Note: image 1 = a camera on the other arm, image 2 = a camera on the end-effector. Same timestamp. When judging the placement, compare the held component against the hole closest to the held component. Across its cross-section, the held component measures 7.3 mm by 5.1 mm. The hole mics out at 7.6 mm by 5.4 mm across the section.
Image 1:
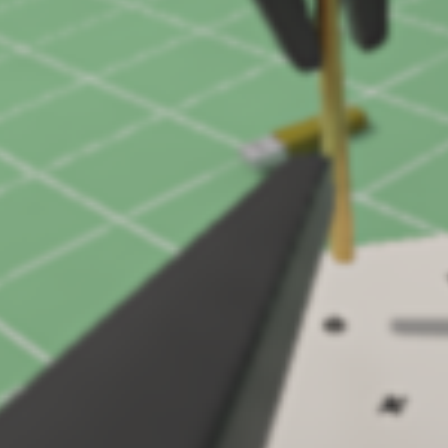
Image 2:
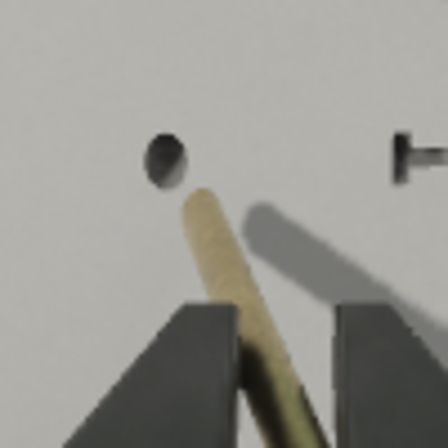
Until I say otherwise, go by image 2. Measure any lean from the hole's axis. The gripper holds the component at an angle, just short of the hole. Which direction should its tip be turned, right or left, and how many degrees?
Right, 6 degrees
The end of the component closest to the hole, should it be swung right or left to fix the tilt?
It should be swung right.
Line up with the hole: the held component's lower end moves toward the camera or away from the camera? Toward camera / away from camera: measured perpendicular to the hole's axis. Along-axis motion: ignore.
Toward
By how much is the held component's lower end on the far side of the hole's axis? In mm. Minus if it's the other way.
1.9
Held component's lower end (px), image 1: [343, 256]
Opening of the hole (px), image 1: [335, 324]
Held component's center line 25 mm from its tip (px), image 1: [336, 152]
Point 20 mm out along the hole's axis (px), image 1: [320, 249]
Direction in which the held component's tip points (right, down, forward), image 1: [0.01, 0.91, 0.42]
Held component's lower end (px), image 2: [202, 217]
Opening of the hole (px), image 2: [166, 162]
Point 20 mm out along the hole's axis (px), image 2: [167, 210]
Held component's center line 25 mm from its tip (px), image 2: [231, 290]
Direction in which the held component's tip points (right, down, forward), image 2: [-0.17, -0.33, 0.93]
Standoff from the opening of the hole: 17.5 mm
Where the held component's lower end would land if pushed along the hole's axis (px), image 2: [198, 175]
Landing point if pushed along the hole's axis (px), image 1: [355, 322]
